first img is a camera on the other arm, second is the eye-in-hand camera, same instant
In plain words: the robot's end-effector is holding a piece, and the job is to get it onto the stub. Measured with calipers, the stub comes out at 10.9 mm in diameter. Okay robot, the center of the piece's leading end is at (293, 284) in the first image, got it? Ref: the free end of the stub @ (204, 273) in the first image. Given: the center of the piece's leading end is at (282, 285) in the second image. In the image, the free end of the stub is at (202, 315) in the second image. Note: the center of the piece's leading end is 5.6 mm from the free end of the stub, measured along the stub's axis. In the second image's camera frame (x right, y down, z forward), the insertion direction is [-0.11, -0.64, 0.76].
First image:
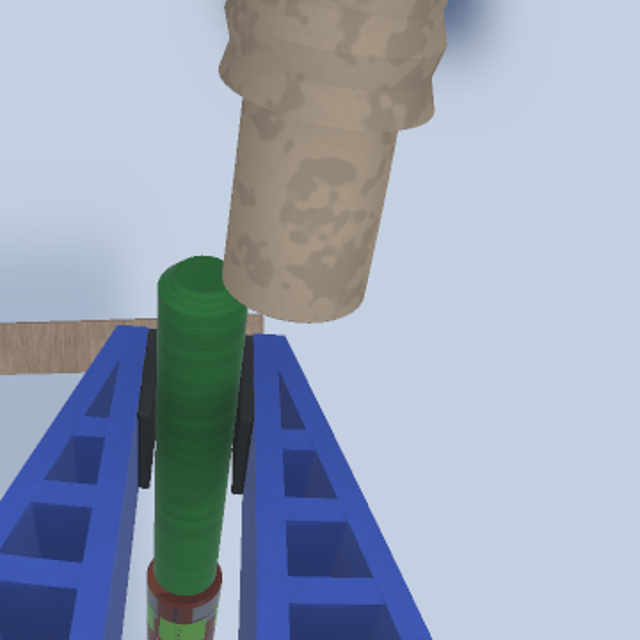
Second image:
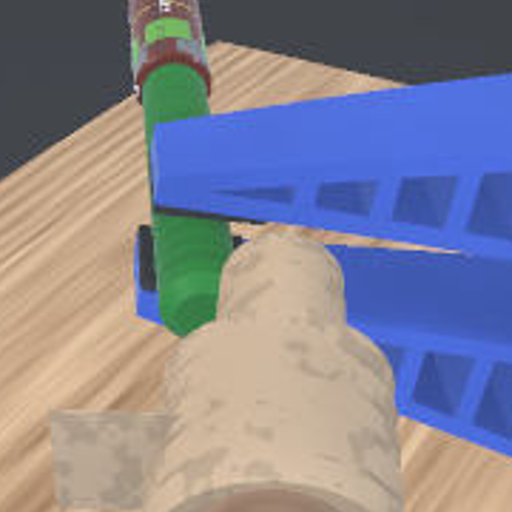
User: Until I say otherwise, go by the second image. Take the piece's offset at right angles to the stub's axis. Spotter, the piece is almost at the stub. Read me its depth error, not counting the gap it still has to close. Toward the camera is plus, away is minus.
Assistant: +6.3 mm
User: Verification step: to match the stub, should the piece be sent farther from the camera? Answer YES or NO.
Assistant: YES
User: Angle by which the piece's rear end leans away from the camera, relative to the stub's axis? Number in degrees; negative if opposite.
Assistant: -5
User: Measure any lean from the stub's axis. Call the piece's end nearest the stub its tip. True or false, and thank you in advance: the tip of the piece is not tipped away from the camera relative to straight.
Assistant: False
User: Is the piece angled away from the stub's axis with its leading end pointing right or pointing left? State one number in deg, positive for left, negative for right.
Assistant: -7
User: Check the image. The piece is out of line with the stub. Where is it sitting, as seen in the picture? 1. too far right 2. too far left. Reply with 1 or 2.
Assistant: 1
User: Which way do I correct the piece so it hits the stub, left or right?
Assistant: left
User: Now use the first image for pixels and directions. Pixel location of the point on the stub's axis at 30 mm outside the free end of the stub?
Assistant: (218, 28)
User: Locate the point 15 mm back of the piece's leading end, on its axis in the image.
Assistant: (315, 150)
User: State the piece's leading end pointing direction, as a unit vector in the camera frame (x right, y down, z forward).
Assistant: [-0.08, 0.88, 0.46]
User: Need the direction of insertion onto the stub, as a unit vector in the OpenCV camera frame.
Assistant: [-0.03, 0.81, 0.59]
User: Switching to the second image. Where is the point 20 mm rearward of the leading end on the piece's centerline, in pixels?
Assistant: (278, 379)
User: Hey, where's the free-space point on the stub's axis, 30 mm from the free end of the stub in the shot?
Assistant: (222, 474)
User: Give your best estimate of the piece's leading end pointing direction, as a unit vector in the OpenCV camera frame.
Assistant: [0.04, -0.59, 0.80]
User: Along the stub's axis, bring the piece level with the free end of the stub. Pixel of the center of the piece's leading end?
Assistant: (276, 260)
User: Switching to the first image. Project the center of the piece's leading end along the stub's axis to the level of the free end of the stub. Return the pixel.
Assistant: (287, 324)
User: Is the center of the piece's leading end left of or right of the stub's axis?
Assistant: right
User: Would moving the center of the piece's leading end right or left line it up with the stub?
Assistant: left
